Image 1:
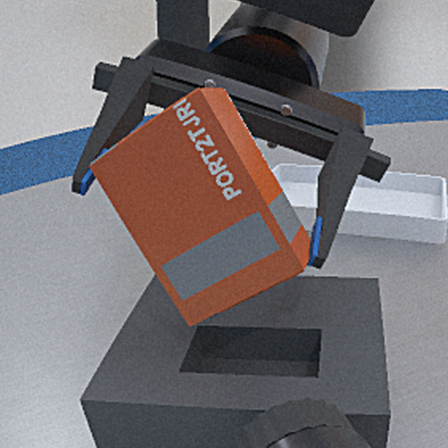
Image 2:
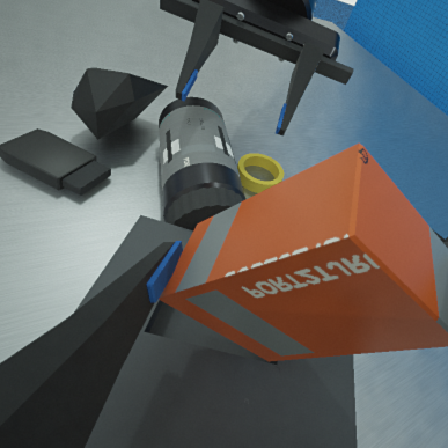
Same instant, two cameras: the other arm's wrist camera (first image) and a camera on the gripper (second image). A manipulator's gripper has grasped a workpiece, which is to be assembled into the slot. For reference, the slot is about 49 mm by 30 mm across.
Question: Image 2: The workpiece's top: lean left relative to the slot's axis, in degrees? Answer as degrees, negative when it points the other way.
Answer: -30
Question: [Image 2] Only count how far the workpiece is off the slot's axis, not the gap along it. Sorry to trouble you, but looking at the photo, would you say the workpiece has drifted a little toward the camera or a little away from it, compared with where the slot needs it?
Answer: toward
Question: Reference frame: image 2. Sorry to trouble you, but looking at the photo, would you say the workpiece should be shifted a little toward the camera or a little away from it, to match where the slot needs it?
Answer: away
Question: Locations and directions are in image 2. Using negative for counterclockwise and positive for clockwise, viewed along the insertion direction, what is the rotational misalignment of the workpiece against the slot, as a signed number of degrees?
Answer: +2°
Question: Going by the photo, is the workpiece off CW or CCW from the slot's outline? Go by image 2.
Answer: It's off 2° CW.
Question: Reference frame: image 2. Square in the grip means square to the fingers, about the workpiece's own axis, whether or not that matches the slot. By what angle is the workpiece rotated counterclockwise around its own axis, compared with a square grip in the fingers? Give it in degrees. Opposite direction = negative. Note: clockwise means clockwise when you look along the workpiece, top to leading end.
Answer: -16
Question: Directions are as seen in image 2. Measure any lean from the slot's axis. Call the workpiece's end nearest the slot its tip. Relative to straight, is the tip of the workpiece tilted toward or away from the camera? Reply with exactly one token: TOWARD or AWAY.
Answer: AWAY
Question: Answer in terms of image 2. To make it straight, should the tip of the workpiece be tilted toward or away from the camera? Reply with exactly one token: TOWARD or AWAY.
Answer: TOWARD
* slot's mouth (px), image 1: x=253, y=349
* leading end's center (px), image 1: x=254, y=287
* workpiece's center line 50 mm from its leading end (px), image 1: x=180, y=164
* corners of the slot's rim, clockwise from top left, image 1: x=197, y=325, x=322, y=329, x=318, y=377, x=178, y=372
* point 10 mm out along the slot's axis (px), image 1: x=251, y=326
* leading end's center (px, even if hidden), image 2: x=231, y=293
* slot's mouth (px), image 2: x=224, y=309
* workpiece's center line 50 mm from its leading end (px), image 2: x=353, y=260
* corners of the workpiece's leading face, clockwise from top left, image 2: x=197, y=227, x=283, y=290, x=265, y=358, x=159, y=297
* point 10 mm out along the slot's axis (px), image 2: x=229, y=297
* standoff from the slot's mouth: 23 mm
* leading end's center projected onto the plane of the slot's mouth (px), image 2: x=218, y=324
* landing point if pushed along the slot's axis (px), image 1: x=257, y=340
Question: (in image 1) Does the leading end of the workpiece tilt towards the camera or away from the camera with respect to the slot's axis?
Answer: towards
